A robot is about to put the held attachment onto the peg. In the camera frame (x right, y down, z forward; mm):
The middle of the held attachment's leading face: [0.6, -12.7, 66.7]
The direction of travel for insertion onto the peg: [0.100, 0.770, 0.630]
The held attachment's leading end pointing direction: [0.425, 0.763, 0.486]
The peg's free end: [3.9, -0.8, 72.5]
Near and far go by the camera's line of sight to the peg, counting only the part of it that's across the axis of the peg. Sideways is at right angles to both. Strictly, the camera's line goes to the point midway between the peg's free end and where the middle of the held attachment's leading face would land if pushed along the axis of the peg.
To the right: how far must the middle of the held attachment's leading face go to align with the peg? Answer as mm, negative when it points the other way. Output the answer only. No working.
2.0
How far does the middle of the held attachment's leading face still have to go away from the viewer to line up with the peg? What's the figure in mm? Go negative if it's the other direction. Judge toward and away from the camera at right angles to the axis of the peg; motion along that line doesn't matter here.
-3.1
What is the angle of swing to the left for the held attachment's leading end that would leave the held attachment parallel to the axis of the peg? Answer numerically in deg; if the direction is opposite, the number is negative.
19
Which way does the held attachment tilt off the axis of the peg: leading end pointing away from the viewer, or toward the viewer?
toward
